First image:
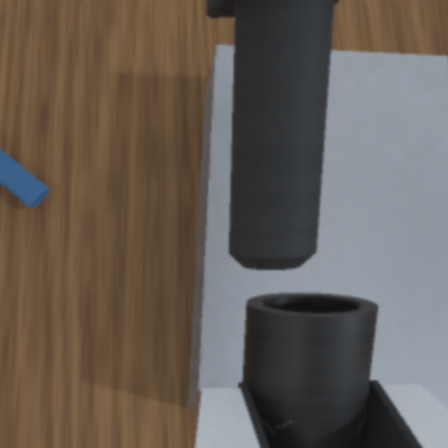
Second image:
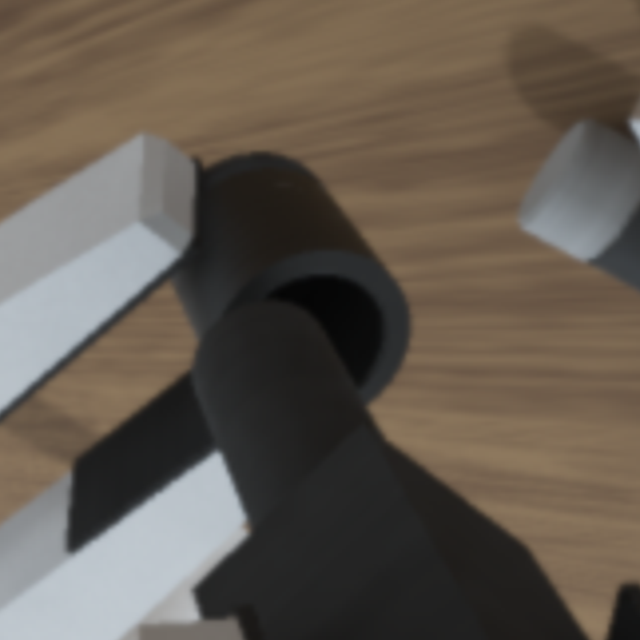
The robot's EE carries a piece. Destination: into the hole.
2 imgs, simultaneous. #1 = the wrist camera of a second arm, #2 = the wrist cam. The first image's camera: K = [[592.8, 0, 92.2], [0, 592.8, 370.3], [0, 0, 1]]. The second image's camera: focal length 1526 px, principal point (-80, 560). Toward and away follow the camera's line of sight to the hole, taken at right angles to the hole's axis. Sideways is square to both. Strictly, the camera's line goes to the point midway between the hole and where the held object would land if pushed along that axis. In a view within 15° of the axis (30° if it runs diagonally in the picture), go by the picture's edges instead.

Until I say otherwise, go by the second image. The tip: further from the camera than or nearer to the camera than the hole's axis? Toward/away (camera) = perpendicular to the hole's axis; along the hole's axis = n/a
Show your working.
The second image: tip at (254, 353), hole at (311, 344)
The first image: tip at (271, 266), hole at (310, 303)
Let g be the gap along the axis, d the offset away from the second image's camera, and s the offset to the right in the second image
s ≈ -4.0 mm
In the second image it looks -1.6 mm out along the axis: 0.52 g + 0.86 d + 0.03 s = -1.6
In the first image it looks 4.3 mm out along the axis: 0.98 g + 0.19 s = 4.3
Solving: g = 5.2 mm, d = -4.8 mm
Answer: nearer
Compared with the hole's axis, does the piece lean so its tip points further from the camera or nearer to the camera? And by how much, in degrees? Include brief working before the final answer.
If it were straight, the piece would be seen about 30° from end-on
It's seen about 30° from end-on
Its back end leans 30 - 30 = 0°
Answer: 0°
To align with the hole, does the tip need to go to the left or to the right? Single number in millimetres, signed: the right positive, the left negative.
4.0
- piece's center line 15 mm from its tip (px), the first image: (277, 132)
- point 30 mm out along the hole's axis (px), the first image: (332, 37)
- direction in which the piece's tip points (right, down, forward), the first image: [0.04, 0.95, 0.31]
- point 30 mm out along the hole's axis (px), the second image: (438, 556)
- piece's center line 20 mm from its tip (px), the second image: (321, 491)
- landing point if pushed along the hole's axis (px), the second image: (239, 324)
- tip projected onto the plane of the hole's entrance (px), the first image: (268, 307)
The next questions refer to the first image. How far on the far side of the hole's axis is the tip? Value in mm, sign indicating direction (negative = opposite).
-3.8
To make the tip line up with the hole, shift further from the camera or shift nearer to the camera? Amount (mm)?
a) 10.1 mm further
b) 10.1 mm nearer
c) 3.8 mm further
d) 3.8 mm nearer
c
